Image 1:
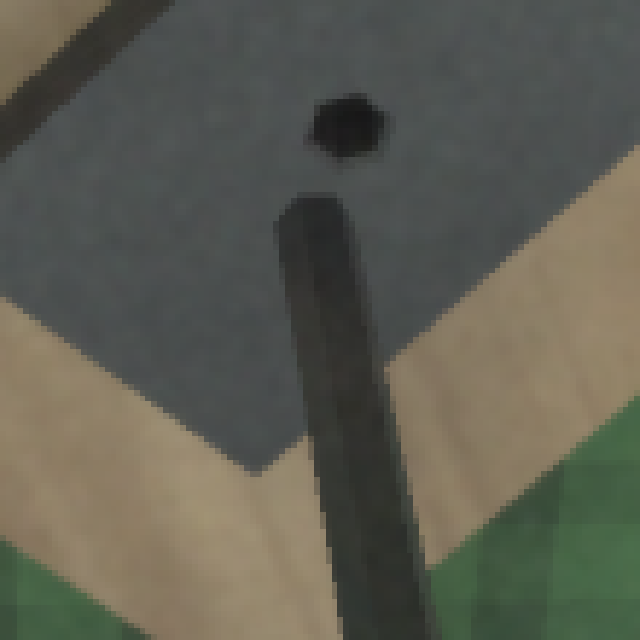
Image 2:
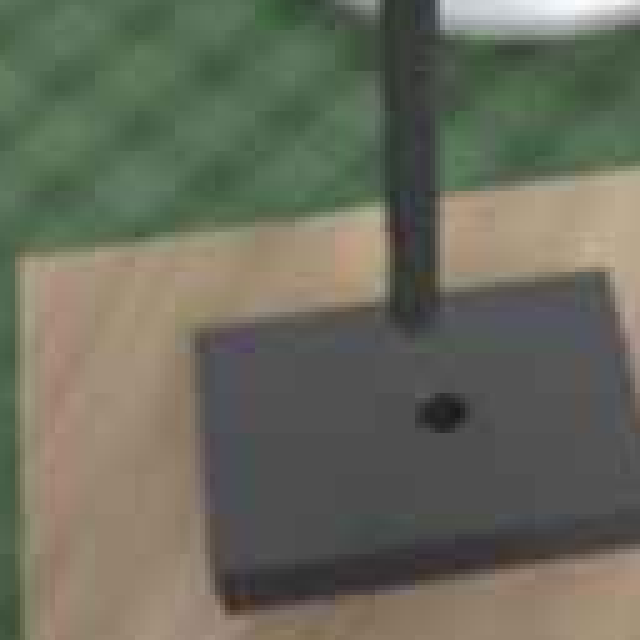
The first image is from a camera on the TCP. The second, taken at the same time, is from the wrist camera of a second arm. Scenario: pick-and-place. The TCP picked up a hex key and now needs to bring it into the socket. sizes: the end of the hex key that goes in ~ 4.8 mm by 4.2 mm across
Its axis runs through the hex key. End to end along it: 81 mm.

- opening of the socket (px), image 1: (348,131)
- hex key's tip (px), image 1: (314,223)
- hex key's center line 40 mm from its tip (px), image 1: (388,616)
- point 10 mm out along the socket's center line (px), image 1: (357,218)
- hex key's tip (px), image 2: (414,318)
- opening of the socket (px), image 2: (442,409)
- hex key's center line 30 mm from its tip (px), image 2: (410,67)
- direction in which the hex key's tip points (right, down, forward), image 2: [-0.06, 0.56, 0.83]
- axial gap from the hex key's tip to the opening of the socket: 11.5 mm
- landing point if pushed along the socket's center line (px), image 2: (425,390)
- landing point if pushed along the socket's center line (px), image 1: (305,123)
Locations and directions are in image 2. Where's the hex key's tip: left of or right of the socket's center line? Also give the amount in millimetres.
left, 1.4 mm
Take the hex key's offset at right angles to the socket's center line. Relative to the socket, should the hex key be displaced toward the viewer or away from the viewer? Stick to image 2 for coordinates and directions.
Toward the viewer
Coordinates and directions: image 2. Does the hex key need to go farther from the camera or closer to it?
Closer to the camera, by 2.4 mm.
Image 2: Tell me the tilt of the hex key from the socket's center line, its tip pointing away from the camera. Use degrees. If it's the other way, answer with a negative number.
-2
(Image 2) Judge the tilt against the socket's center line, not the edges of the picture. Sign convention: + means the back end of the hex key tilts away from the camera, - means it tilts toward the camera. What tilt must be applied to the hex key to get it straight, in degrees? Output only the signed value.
-2
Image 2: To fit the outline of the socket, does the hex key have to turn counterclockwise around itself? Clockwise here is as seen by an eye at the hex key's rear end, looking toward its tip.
yes
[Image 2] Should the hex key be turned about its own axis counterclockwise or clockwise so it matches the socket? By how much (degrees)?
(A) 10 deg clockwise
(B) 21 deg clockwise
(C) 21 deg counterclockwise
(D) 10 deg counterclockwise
C
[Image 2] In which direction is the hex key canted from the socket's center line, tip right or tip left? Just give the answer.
left
